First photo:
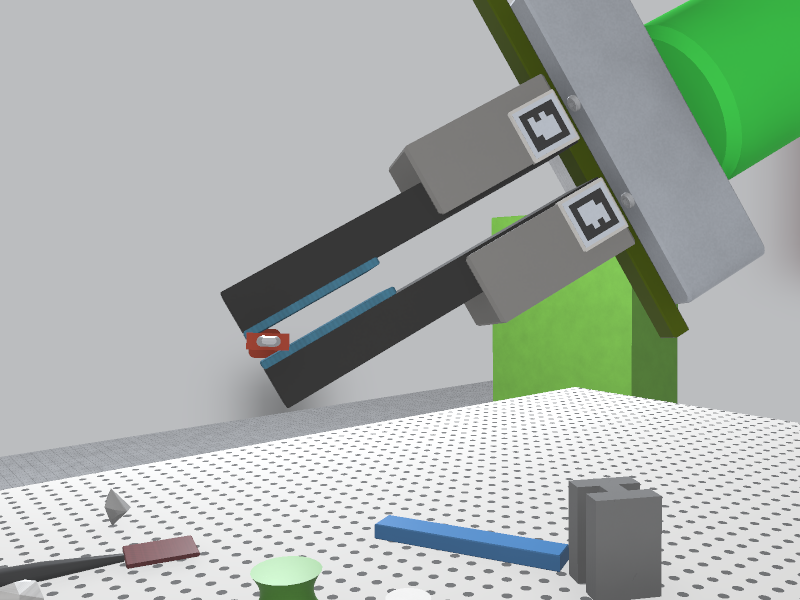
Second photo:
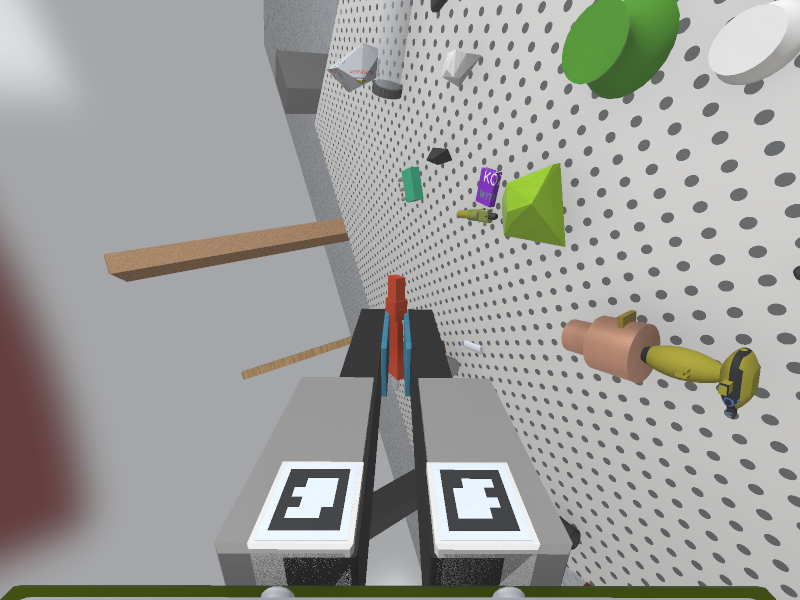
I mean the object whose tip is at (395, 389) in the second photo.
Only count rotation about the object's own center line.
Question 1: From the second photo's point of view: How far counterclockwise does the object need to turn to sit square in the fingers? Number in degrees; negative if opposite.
-32
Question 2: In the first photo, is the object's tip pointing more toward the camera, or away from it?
Toward
